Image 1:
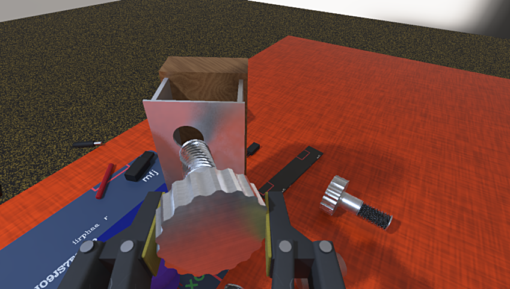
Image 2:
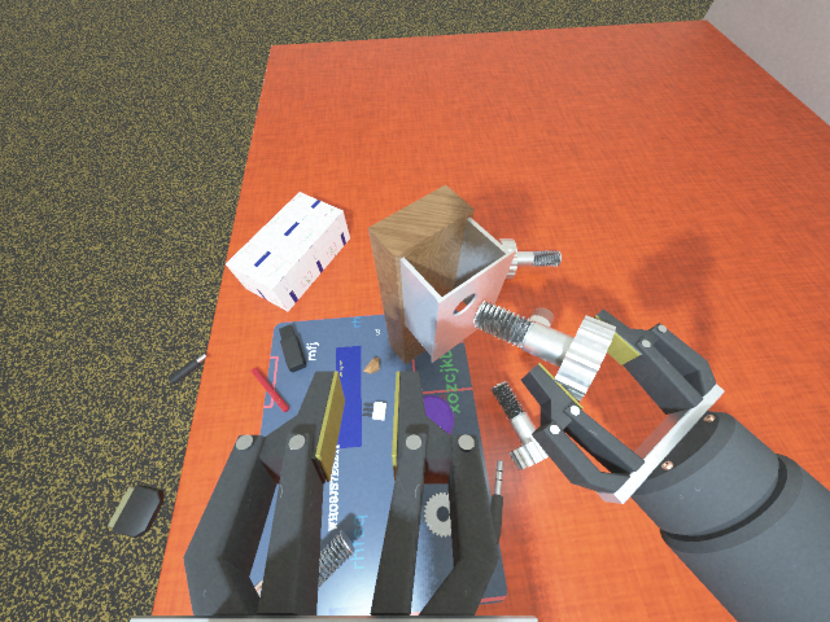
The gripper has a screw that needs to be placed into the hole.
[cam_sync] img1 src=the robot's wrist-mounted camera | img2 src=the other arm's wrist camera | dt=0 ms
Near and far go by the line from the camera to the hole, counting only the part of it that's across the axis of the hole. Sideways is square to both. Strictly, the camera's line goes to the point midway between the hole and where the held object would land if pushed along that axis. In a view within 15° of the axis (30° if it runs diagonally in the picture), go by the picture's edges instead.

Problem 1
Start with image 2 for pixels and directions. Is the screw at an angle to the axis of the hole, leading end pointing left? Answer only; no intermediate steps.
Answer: yes
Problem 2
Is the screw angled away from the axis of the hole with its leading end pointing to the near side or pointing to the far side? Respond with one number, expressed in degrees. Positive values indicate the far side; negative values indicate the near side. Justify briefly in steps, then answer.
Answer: If it were straight, the screw would be seen about 75° from end-on
It's seen about 74° from end-on
Its rear end leans 75 - 74 = 1° to the near side, so its leading end points to the far side
=> +1
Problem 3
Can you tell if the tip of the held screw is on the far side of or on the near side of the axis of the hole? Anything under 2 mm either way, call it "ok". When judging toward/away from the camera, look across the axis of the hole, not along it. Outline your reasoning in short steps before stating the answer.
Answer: Image 2: leading end at [479, 313], hole at [465, 305]
Image 1: leading end at [194, 152], hole at [188, 138]
Let g be the gap along the axis, d the offset away from image 2's camera, and s the offset to the right in image 2
s ≈ 2.9 mm
In image 2 it looks 10.7 mm out along the axis: 0.95 g + 0.3 d = 10.7
In image 1 it looks 6.4 mm across the axis (right is positive): 0.73 d + 0.69 s = 6.4
Solving: g = 9.4 mm, d = 6.0 mm
=> far side
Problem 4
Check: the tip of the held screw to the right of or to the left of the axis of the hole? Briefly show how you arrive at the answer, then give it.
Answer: Leading end at [479, 313], hole at [465, 305]
Gap along the axis ≈ 9.4 mm
Pushed straight in, it lands at [470, 303]
Its miss has a component of 4.5 px right
Scale that way ≈ 1.53 px/mm
Offset = 4.5 / 1.53 = 2.9 mm
=> right
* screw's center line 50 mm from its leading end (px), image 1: [207, 201]
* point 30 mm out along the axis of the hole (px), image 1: [178, 170]
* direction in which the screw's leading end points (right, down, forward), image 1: [-0.31, -0.46, 0.83]
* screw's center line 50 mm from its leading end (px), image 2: [555, 347]
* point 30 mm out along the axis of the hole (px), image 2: [497, 338]
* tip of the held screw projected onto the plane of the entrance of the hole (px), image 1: [197, 143]
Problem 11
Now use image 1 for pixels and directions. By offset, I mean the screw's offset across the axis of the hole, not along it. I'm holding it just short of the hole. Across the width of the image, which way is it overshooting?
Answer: To the right.
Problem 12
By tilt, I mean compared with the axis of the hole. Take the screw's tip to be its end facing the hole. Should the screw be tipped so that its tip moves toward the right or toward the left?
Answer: Its tip should move toward the right.
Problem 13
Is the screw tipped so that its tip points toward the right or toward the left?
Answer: Its tip points toward the left.
